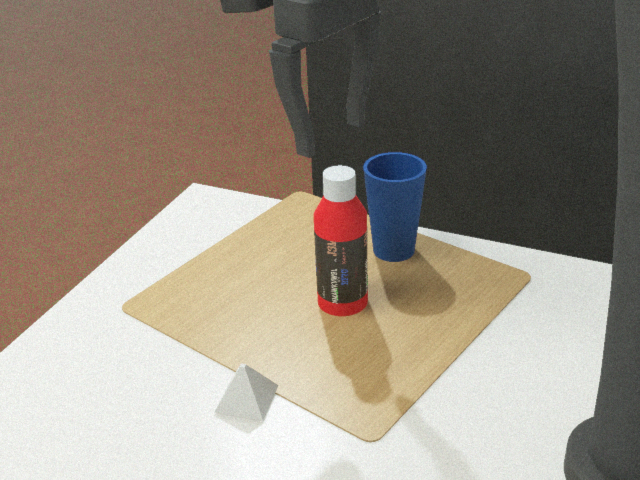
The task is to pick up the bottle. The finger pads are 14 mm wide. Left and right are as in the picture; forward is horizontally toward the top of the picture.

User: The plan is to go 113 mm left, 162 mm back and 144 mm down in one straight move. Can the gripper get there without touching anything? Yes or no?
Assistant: Yes
